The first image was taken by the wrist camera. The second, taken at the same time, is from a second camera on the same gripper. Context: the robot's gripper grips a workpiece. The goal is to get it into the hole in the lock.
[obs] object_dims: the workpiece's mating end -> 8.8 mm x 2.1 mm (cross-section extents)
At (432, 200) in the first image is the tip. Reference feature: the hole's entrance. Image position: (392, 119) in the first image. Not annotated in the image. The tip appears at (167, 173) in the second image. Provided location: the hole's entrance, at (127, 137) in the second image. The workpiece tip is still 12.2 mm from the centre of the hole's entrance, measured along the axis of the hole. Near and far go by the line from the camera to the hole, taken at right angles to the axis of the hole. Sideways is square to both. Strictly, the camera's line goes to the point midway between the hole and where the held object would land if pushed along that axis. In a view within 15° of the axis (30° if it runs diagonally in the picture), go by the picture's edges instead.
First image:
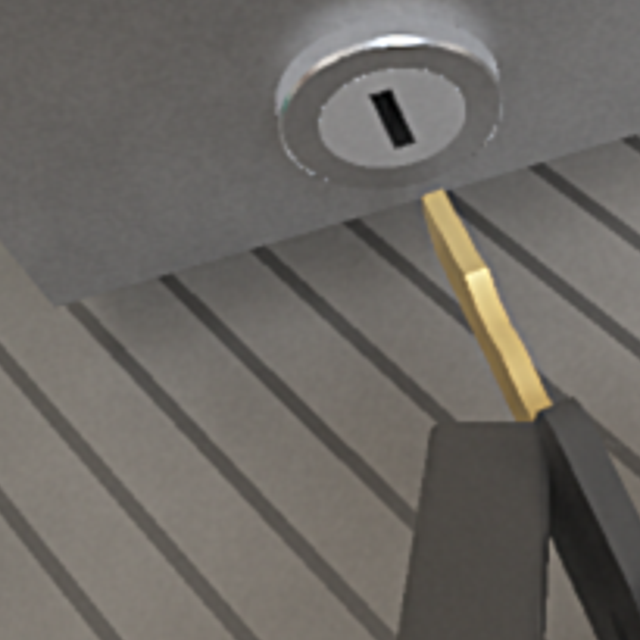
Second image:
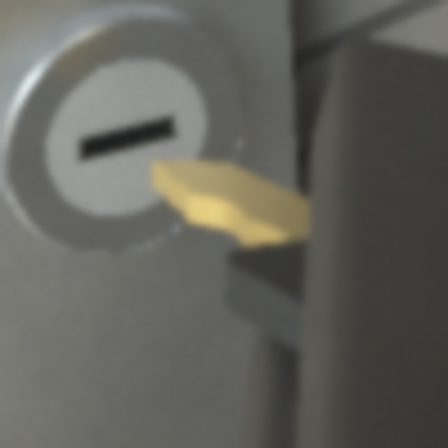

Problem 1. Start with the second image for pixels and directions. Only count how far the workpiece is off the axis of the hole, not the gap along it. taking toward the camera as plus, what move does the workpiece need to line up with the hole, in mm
-3 mm
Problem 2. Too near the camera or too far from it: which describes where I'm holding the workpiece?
Too near the camera.
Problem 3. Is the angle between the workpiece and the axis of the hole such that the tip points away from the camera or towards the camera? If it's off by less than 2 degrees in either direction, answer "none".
away
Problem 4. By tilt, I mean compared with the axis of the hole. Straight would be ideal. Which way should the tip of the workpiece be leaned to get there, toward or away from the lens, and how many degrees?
Toward the lens, 7°
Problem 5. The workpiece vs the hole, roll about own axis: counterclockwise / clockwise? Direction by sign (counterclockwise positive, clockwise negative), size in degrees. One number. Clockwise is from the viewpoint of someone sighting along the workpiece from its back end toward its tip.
-12
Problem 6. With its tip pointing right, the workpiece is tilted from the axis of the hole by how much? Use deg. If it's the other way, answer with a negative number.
-11
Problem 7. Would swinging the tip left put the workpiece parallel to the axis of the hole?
no
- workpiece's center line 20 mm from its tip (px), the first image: (515, 370)
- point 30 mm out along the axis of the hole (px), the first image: (436, 370)
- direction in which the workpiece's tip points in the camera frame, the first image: [-0.42, -0.70, 0.58]
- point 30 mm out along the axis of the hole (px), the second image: (263, 303)
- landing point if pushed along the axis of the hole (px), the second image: (117, 113)
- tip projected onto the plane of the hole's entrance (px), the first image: (415, 106)
